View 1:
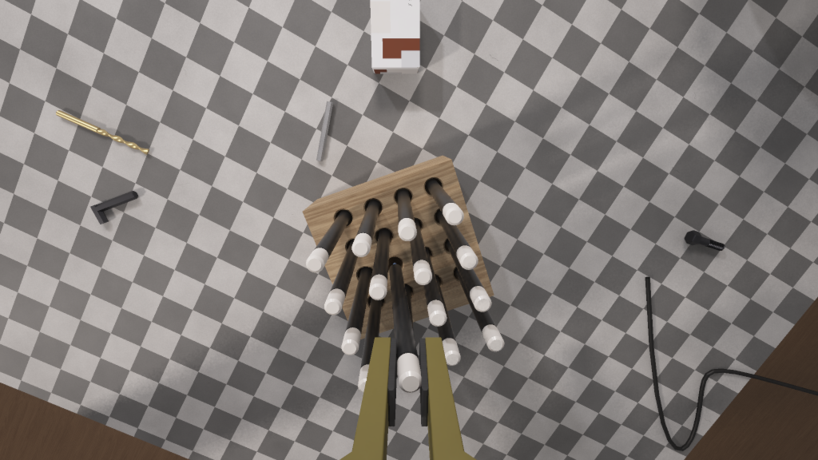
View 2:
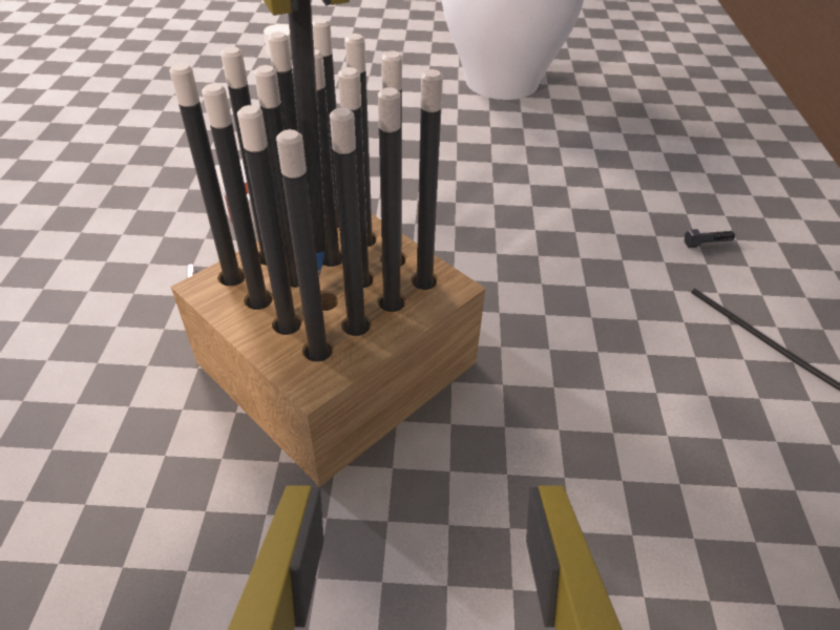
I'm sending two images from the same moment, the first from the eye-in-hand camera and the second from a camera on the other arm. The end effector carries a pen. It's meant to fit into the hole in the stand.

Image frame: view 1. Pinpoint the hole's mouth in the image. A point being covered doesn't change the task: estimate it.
(394, 265)

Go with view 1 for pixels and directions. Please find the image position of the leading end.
(394, 263)

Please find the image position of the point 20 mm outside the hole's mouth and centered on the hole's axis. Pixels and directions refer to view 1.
(394, 276)

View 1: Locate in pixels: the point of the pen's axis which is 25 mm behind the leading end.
(396, 276)

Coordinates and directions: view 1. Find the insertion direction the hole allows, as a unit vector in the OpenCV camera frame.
[-0.03, -0.24, 0.97]

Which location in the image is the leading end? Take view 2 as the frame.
(319, 275)

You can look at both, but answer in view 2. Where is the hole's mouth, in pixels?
(325, 300)

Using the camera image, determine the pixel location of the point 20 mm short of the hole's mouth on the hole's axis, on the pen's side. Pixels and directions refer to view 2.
(321, 263)

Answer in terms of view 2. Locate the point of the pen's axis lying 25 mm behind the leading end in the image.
(315, 223)

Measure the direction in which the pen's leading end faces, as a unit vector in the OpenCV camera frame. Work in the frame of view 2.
[-0.05, 0.73, 0.69]

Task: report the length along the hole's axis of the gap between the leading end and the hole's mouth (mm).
10.1

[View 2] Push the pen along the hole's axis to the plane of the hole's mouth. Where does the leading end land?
(321, 293)

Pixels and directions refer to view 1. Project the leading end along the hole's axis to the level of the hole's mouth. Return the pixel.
(394, 258)

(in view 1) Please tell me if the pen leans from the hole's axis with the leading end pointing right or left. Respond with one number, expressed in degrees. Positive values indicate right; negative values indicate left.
-2

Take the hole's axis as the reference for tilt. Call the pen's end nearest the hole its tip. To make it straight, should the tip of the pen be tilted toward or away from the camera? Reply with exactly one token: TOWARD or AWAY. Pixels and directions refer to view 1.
TOWARD

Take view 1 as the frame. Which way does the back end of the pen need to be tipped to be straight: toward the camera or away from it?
The back end needs to be tipped away from the camera.

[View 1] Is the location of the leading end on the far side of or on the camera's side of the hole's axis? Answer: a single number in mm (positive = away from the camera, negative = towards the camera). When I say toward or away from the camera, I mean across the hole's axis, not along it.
-4.6
